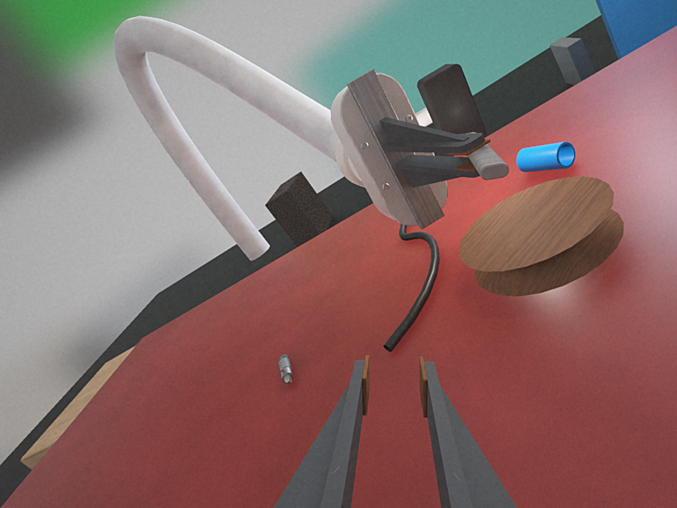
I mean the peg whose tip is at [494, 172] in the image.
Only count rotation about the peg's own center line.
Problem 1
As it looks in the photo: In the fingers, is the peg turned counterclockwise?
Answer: no
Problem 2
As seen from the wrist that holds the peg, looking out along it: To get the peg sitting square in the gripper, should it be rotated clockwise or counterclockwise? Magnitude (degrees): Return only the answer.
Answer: 17 degrees clockwise
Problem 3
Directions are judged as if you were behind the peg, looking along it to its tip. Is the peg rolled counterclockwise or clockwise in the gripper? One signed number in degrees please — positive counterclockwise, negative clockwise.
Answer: 17
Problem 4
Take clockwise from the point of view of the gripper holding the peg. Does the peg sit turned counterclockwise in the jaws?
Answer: yes
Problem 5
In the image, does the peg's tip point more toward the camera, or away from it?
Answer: toward
